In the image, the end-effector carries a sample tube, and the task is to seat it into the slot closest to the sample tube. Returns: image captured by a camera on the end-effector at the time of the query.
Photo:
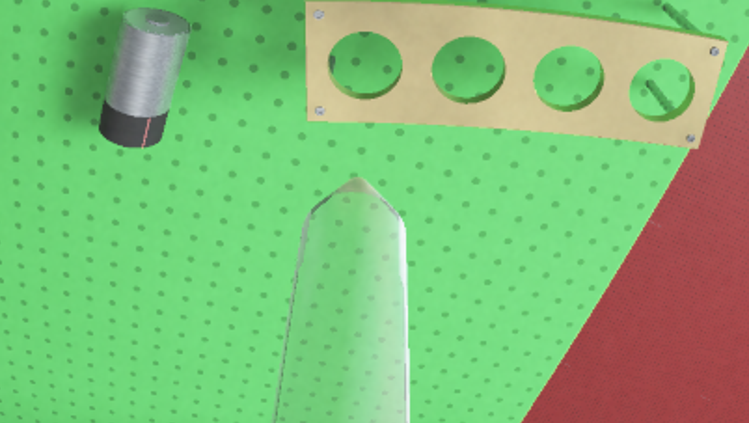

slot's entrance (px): (364, 66)
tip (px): (357, 187)
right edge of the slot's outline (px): (402, 69)
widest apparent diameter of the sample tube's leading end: 24 px
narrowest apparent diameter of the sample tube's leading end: 20 px
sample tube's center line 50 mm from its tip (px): (349, 295)
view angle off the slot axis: 21°
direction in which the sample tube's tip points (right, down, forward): [0.00, -0.74, 0.68]
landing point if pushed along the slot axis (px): (365, 80)
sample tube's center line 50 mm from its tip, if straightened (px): (350, 292)
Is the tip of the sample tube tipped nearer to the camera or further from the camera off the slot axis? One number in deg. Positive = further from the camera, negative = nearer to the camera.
-1
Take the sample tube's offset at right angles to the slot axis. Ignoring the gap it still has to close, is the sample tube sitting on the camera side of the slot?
No
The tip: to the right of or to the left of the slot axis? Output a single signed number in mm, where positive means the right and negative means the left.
1
